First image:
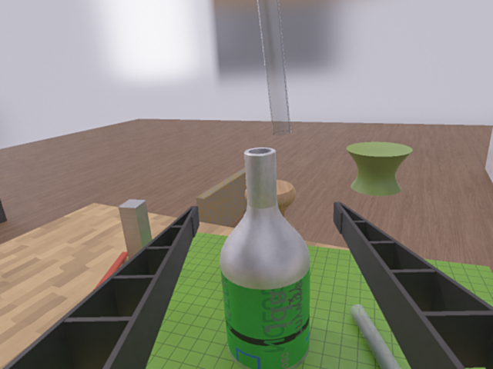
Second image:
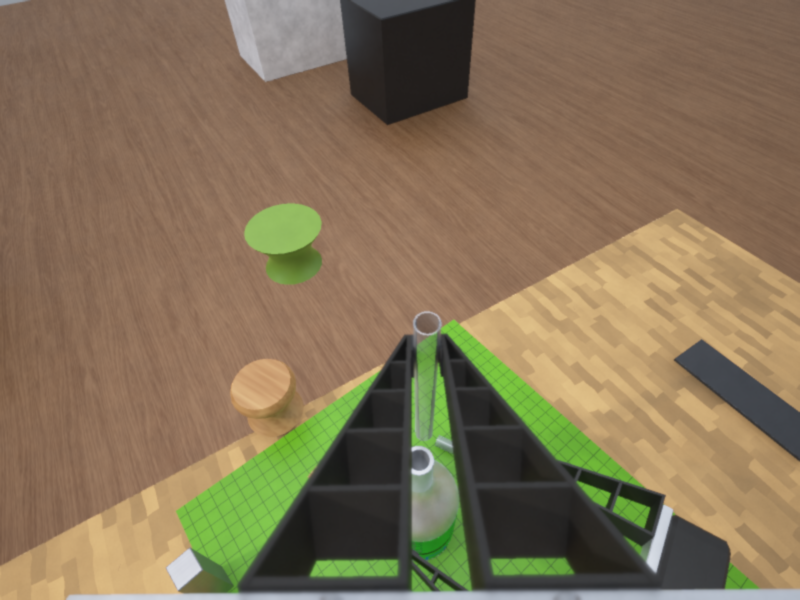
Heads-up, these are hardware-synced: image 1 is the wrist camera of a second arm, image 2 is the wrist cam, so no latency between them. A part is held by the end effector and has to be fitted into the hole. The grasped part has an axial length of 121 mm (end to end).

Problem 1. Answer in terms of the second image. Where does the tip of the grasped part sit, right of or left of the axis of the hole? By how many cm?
Right, 0.28 cm
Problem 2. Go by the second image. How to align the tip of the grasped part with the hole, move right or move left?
Left
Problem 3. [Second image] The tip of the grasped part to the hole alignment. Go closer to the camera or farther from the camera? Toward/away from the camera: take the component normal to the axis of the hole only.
Closer
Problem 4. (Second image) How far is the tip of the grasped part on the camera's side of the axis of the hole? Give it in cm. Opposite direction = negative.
-1.31
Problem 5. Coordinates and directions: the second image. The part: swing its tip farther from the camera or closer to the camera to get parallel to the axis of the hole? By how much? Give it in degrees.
Closer, 6°
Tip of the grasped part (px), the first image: (281, 133)
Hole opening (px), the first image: (259, 151)
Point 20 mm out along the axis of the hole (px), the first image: (258, 114)
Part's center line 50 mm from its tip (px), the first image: (271, 36)
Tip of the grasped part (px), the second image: (424, 432)
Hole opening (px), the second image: (418, 460)
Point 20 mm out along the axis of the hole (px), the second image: (418, 446)
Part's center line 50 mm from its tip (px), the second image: (425, 399)
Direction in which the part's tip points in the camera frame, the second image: [0.03, 0.56, 0.83]
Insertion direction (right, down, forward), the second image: [0.03, 0.64, 0.77]
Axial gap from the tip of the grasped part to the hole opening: 0.86 cm
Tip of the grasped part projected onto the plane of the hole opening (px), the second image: (423, 438)
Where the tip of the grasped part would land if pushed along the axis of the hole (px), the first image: (282, 148)
